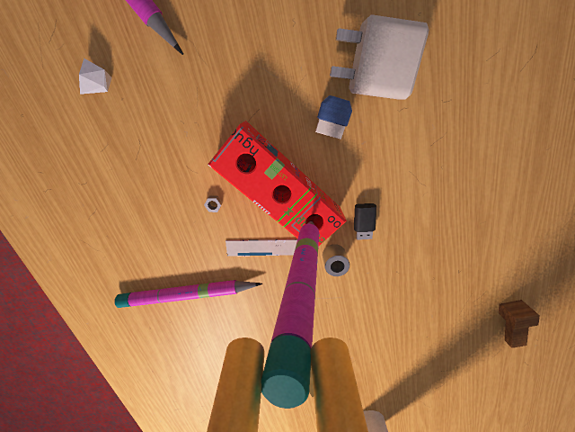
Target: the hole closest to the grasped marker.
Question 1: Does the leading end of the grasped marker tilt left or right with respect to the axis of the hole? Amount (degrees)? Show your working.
Leading end at (311, 221)
50 mm back along its center line: (307, 246)
If it were straight, that would be at (317, 255)
The difference has a component of 8.5 px left
At about 1.63 px/mm, that's 8.5 / 1.63 = 5.2 mm
Its tail end leans asin(5.2 / 50) = 6° that way, so its leading end points right
Answer: 6 degrees right

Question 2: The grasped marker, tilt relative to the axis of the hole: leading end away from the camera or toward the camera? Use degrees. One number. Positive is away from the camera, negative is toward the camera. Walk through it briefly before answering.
If it were straight, the grasped marker would be seen about 25° from end-on
It's seen about 18° from end-on
Its tail end leans 25 - 18 = 7° toward the camera, so its leading end points away from the camera
Answer: 7

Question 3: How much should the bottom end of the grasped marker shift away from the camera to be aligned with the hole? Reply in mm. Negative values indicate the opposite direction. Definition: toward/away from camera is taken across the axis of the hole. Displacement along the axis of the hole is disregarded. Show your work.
Leading end at (311, 221), hole at (314, 222)
Gap along the axis ≈ 1.6 mm
Pushed straight in, it lands at (311, 220)
Its miss has a component of 2.9 px toward the camera
Scale that way ≈ 1.15 px/mm
Offset = 2.9 / 1.15 = 2.5 mm
Answer: 2.5

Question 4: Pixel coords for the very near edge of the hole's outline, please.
(313, 214)

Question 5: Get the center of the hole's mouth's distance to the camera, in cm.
21.9 cm

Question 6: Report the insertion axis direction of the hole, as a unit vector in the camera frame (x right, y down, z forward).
[0.00, -0.40, 0.92]

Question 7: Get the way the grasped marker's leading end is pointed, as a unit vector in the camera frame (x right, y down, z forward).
[0.13, -0.29, 0.95]

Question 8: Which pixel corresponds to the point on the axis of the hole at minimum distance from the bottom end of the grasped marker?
(315, 223)

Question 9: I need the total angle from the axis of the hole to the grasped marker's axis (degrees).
10
